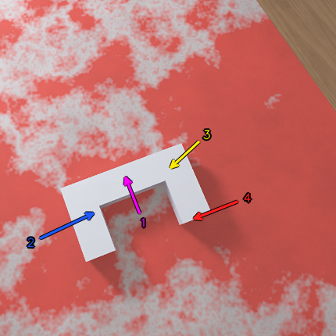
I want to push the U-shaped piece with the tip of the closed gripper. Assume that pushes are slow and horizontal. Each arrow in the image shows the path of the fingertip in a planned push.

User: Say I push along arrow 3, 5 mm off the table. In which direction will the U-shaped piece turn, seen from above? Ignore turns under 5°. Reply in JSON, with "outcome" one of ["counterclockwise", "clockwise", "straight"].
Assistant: {"outcome": "straight"}
